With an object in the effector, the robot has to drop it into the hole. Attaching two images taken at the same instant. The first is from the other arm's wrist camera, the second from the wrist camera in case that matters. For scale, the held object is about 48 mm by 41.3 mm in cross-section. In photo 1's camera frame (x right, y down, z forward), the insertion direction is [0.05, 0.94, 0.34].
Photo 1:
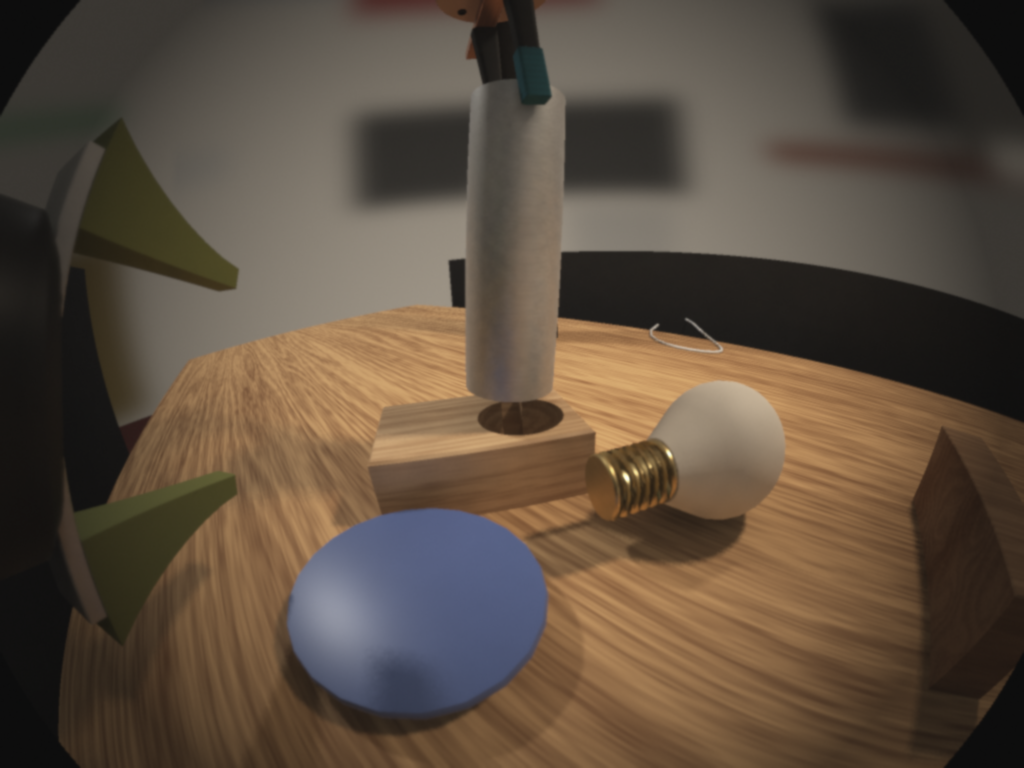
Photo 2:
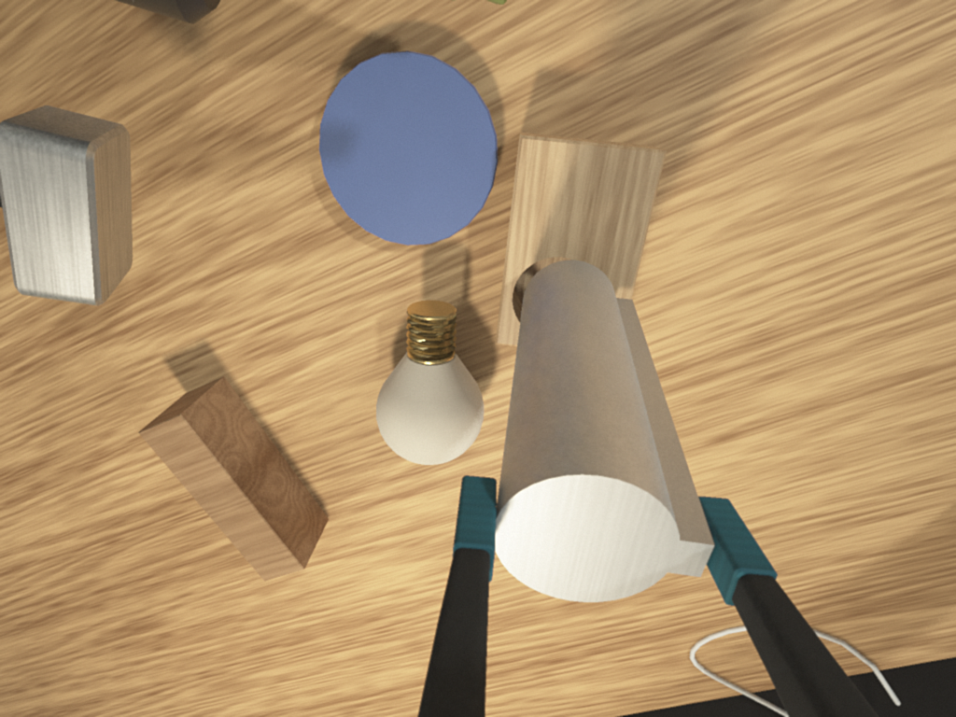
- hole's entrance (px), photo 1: (520, 415)
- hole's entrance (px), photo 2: (555, 299)
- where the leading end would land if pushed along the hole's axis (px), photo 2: (566, 293)
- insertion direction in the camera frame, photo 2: [0.08, -0.43, 0.90]
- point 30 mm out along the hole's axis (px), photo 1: (517, 354)
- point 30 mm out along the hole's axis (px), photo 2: (559, 322)

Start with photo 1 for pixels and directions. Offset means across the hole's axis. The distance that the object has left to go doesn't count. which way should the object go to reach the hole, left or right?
right

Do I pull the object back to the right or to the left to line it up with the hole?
right
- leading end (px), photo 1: (509, 384)
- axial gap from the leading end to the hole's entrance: 14.5 mm
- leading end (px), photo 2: (568, 303)
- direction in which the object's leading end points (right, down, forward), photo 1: [-0.03, 0.93, 0.36]

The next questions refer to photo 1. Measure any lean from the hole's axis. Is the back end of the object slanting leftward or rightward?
It slants rightward.

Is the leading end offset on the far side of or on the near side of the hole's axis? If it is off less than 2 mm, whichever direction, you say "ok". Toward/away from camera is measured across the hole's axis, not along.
far side

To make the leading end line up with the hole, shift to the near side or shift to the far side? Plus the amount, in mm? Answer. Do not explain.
near side, 3.9 mm
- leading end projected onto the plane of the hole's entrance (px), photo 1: (511, 412)
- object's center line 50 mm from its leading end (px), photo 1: (512, 278)

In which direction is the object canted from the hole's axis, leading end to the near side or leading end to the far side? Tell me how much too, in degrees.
far side, 1.1 degrees

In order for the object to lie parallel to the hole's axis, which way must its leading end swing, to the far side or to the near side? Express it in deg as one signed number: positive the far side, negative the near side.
-1.1

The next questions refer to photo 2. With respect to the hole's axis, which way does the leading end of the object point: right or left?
right

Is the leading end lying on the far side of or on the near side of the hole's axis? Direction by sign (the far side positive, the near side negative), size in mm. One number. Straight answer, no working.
-1.8

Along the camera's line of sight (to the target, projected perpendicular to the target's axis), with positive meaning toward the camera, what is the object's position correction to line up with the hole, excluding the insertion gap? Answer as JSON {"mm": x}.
{"mm": -1.8}
